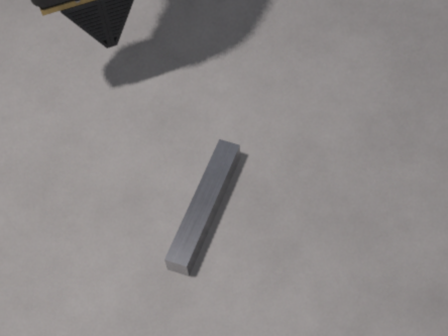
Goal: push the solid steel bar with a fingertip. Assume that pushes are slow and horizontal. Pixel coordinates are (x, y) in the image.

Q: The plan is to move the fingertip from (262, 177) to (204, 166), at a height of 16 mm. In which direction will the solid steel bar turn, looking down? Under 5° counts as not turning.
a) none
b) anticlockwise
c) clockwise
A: b
